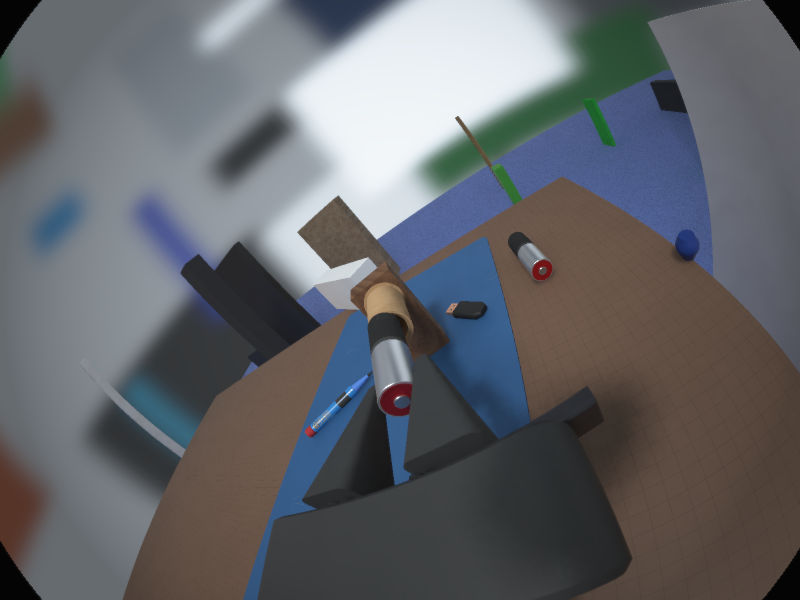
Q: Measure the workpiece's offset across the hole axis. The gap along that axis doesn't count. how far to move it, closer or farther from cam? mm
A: farther, 5.1 mm

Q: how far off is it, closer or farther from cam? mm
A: closer, 5.1 mm

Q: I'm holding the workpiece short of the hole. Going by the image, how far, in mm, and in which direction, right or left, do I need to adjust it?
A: 4.1 mm, right

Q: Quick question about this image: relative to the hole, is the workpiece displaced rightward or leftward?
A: It's displaced leftward.
